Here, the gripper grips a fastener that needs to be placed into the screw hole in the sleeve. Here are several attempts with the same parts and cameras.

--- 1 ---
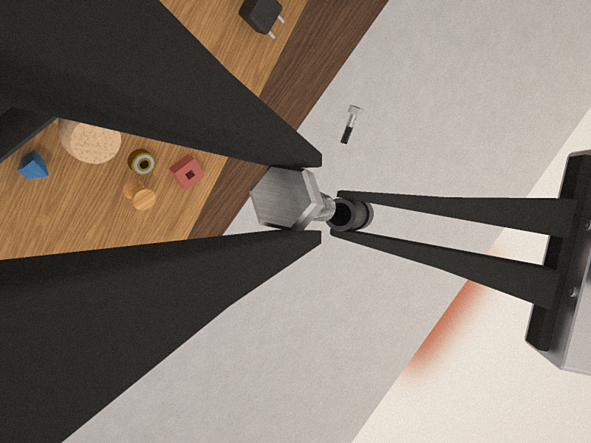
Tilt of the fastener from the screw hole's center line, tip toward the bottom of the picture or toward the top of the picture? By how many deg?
Down, 3 degrees

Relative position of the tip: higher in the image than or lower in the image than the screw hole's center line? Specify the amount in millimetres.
Higher, 3.3 mm

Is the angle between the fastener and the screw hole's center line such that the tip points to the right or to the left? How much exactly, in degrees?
Left, 4 degrees

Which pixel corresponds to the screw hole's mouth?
[339, 214]

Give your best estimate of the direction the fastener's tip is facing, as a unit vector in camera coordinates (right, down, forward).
[0.28, 0.02, 0.96]

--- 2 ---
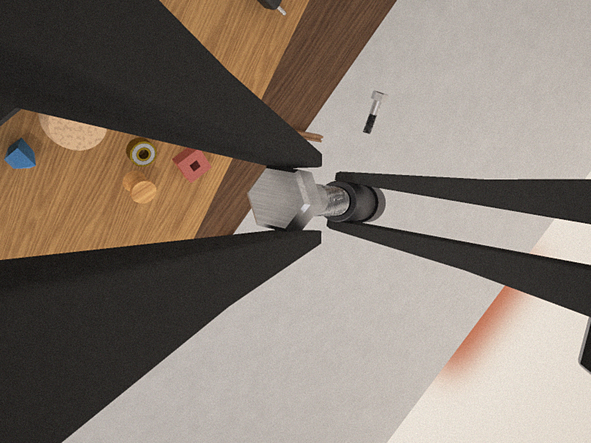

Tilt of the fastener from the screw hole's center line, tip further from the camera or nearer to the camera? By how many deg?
0 degrees

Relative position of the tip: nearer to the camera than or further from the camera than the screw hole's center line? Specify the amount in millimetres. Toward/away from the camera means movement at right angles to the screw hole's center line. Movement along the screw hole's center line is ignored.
0.0 mm

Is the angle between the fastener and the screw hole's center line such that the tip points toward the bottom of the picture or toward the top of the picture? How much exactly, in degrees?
0 degrees

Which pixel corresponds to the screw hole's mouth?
[336, 201]

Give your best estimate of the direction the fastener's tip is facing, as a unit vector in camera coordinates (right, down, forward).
[0.41, -0.03, 0.91]

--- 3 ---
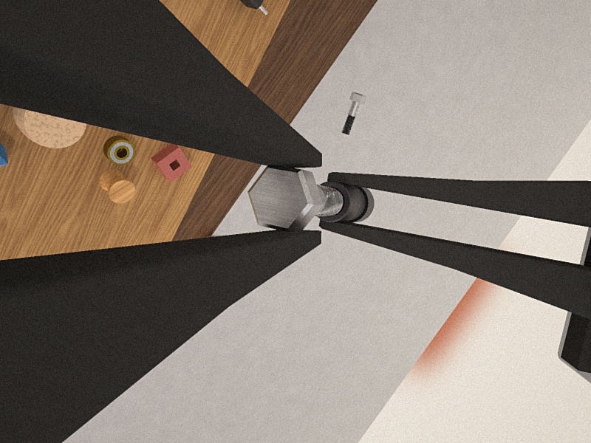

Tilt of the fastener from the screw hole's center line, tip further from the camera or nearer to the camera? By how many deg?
0 degrees

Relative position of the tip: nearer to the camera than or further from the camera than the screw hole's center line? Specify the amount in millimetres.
0.0 mm

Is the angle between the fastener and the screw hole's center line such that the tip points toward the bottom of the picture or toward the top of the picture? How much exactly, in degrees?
0 degrees

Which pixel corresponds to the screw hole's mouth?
[330, 201]

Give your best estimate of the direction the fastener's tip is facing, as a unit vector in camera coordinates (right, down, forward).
[0.35, -0.03, 0.94]

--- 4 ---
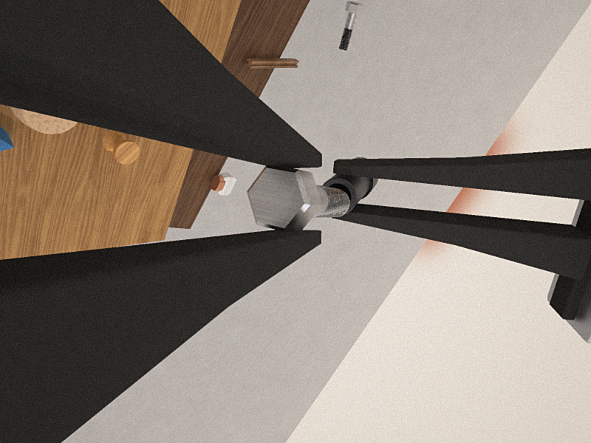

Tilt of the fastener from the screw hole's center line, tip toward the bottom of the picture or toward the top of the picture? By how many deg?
Down, 16 degrees

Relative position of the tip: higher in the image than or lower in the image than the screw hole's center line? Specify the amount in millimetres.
Higher, 0.6 mm

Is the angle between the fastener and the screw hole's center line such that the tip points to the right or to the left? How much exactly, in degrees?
Right, 5 degrees

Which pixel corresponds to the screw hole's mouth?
[337, 196]

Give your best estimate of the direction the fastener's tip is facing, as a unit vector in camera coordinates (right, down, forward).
[0.41, -0.01, 0.91]

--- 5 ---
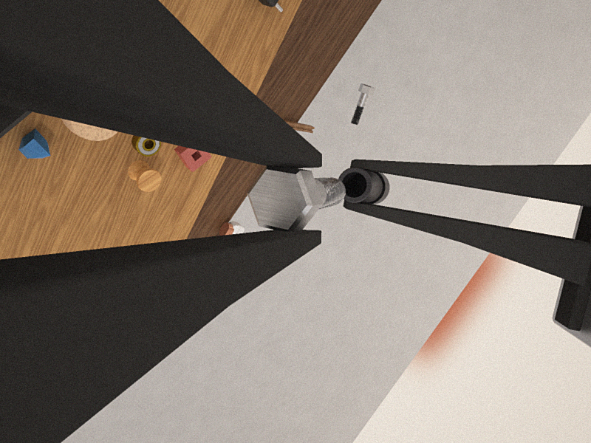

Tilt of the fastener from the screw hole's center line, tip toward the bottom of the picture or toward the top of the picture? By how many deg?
Up, 3 degrees

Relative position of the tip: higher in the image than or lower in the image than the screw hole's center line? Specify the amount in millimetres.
Lower, 3.7 mm

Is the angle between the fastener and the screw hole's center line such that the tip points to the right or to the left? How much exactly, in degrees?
Right, 1 degree

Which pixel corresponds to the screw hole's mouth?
[354, 184]

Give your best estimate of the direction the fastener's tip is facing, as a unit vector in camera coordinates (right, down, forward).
[0.37, -0.11, 0.92]

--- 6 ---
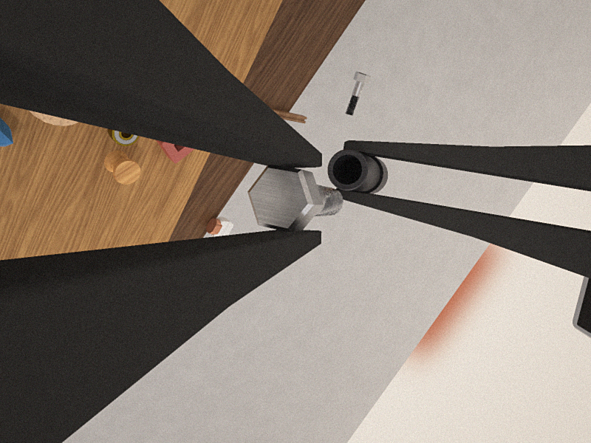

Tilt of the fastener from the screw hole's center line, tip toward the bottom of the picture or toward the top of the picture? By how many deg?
Down, 2 degrees

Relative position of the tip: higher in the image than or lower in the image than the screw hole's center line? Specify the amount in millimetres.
Lower, 13.3 mm

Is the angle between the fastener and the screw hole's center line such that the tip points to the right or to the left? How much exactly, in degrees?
0 degrees

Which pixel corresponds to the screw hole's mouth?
[347, 169]

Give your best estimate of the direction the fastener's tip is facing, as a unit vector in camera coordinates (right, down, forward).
[0.35, -0.03, 0.94]

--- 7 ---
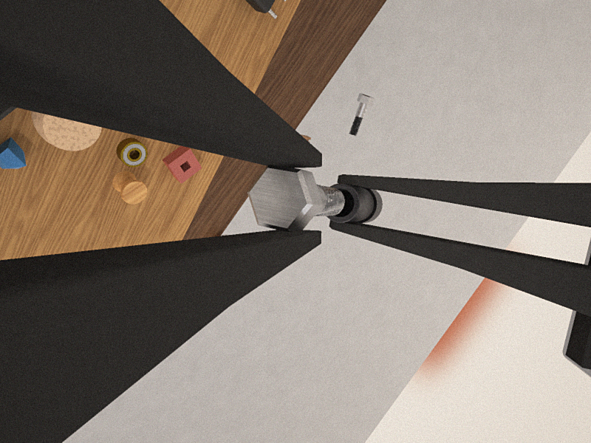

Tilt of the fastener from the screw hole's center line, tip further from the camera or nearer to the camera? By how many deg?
0 degrees

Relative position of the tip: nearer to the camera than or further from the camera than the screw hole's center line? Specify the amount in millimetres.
Further, 1.7 mm

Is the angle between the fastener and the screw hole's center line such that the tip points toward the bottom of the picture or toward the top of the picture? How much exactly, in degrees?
0 degrees

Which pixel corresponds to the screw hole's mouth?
[340, 203]

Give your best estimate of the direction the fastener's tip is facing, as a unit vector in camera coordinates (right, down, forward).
[0.37, -0.03, 0.93]

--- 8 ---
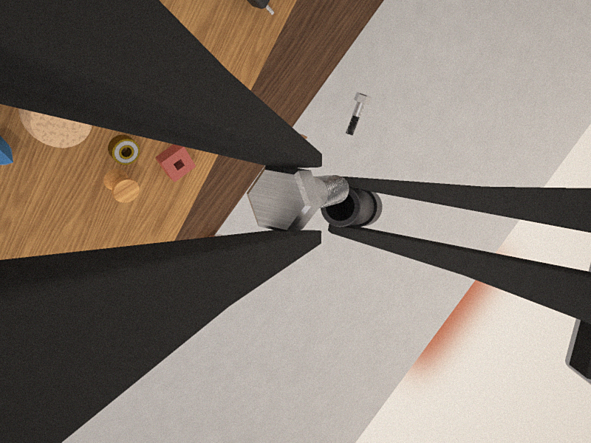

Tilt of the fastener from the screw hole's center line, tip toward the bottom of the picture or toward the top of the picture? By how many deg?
Up, 6 degrees

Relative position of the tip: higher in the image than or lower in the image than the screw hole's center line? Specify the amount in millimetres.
Higher, 7.2 mm

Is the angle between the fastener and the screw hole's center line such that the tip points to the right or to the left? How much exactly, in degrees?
Right, 3 degrees

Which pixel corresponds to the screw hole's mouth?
[339, 206]

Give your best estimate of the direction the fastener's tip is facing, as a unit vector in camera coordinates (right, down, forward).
[0.41, -0.13, 0.90]
